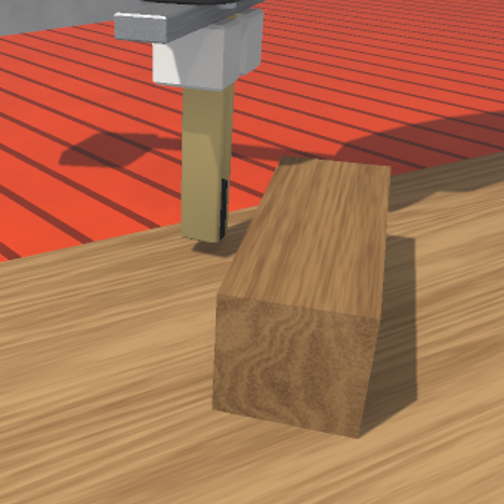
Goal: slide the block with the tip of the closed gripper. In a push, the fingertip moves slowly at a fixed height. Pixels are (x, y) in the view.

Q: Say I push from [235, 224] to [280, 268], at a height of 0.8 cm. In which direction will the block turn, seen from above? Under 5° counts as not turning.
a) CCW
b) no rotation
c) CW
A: c
